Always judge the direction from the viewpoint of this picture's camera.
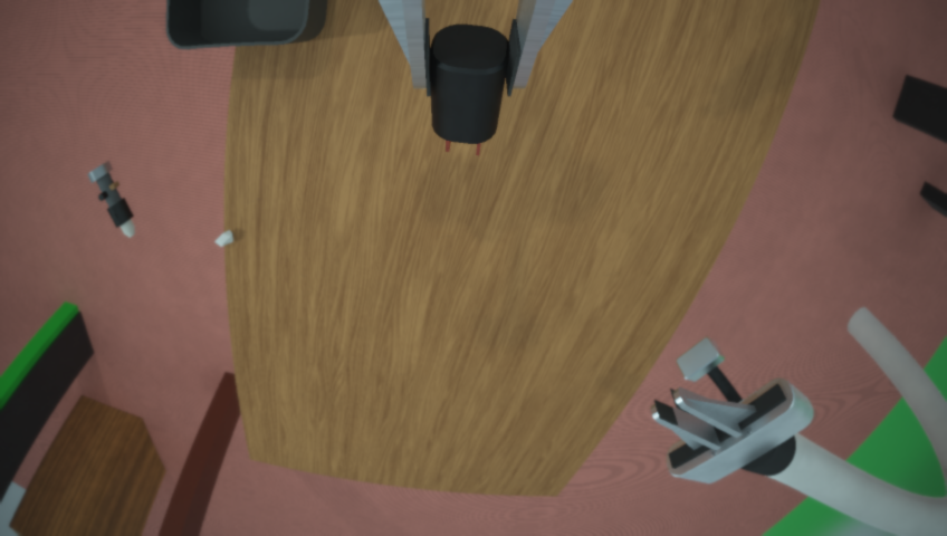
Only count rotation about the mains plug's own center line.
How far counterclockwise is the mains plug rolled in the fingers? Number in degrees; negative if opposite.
-9
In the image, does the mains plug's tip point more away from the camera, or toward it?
Away
